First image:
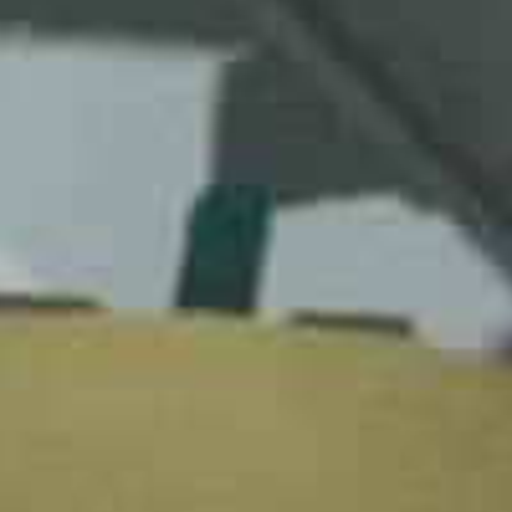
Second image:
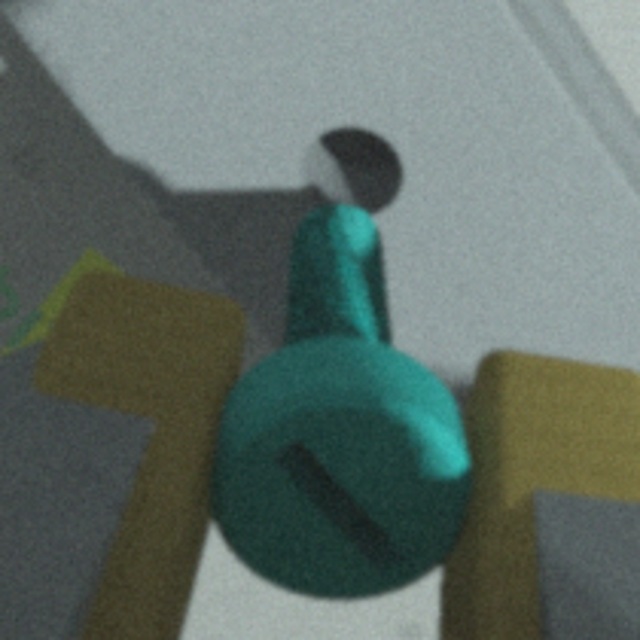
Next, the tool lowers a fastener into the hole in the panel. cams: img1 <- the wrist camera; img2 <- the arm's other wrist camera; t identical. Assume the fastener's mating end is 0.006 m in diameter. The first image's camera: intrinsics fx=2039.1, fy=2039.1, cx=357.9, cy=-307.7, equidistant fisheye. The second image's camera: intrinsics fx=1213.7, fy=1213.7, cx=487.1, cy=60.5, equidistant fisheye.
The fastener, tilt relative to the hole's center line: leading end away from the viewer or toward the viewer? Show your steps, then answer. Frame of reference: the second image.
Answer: Leading end at (337, 244)
20 mm back along its center line: (339, 404)
If it were straight, that would be at (294, 444)
The difference has a component of 45.0 px toward the viewer
At about 15.44 px/mm, that's 45.0 / 15.44 = 2.9 mm
Its tail end leans asin(2.9 / 20) = 8° that way, so its leading end points away from the viewer
So: away

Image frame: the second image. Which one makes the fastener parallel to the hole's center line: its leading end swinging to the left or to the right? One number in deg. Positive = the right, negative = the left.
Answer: 5

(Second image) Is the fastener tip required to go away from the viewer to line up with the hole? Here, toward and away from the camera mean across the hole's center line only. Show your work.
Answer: The second image: leading end at (337, 244), hole at (352, 173)
The first image: leading end at (232, 210), hole at (229, 229)
Let g be the gap along the axis, d the offset away from the second image's camera, and s the offset to the right in the second image
s ≈ 0.1 mm
In the second image it looks 4.7 mm out along the axis: 0.46 g + 0.89 d = 4.7
In the first image it looks -1.4 mm out along the axis: 0.51 g - 0.86 d - 0.06 s = -1.4
Solving: g = 3.3 mm, d = 3.6 mm
So: no

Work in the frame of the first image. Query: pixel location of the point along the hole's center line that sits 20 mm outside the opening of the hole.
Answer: (225, 382)

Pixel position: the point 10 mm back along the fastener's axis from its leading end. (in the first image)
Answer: (216, 298)

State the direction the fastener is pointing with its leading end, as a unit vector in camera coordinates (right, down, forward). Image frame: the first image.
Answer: [0.06, -0.39, 0.92]

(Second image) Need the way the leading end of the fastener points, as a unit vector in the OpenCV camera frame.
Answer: [-0.12, -0.25, 0.96]

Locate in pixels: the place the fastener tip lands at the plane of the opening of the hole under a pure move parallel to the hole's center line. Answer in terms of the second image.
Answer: (342, 220)

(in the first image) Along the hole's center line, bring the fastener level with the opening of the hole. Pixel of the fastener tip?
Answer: (233, 188)

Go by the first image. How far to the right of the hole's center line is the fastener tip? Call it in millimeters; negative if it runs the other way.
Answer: 0.2
